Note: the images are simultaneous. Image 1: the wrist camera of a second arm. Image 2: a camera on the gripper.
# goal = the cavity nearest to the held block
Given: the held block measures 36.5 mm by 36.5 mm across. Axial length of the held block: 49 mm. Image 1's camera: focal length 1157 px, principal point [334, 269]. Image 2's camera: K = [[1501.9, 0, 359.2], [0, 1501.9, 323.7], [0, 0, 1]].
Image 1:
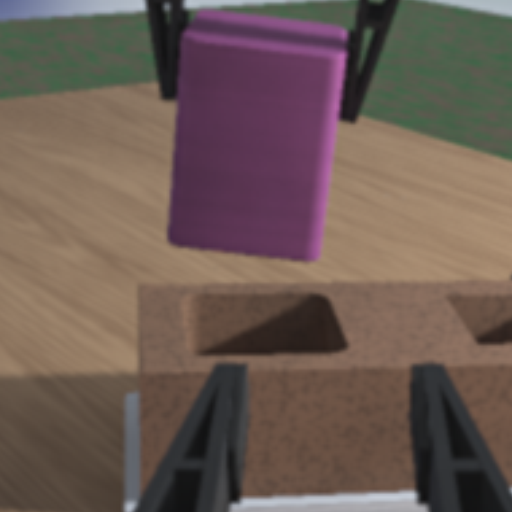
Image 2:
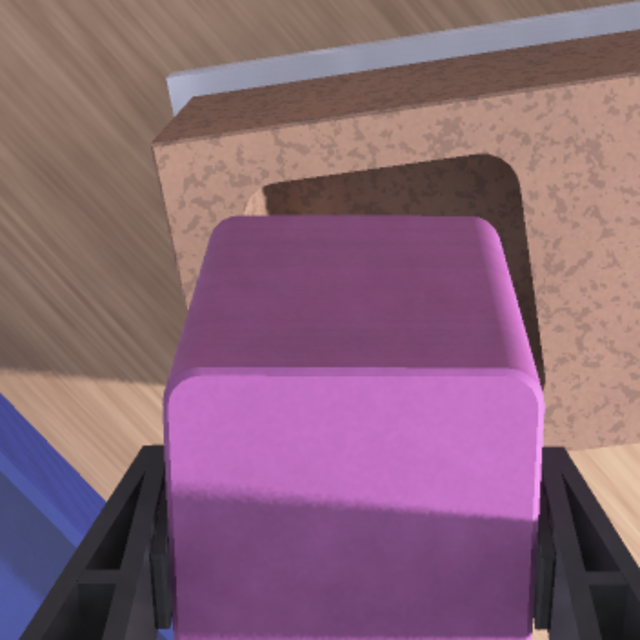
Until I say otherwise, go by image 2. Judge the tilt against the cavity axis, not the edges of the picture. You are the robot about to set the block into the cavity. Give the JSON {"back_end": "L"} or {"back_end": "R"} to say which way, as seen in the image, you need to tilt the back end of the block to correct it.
{"back_end": "L"}

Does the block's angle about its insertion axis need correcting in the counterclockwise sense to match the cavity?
Yes.

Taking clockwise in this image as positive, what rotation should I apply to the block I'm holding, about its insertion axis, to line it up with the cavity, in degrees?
-10°

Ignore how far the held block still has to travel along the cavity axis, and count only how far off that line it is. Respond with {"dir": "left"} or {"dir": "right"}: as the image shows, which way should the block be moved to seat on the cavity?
{"dir": "right"}

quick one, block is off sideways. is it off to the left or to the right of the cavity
to the left

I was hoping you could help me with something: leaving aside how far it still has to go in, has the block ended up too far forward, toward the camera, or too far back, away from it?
forward
